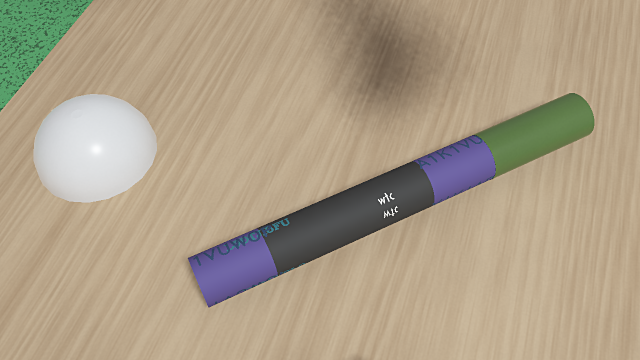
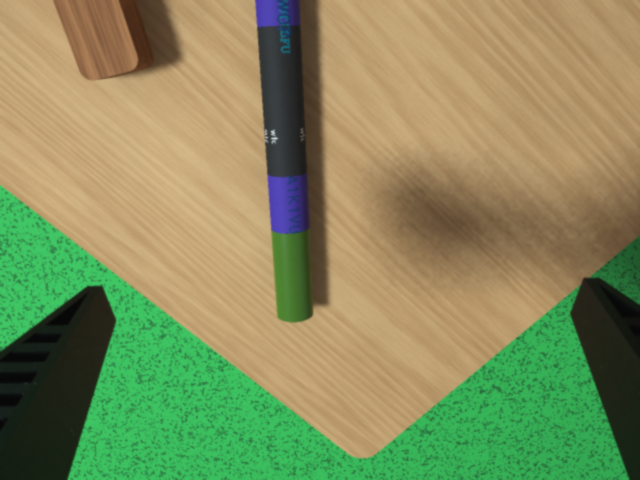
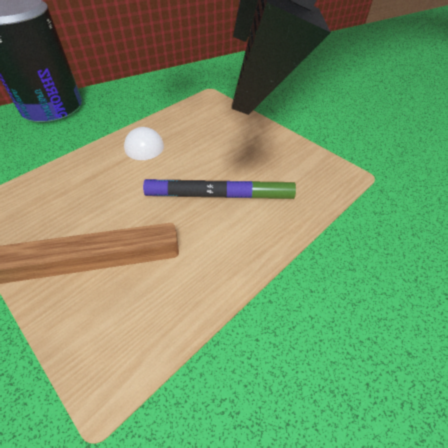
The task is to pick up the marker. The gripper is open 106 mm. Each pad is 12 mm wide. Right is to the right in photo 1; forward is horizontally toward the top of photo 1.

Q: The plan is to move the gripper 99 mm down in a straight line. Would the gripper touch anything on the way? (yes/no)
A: no
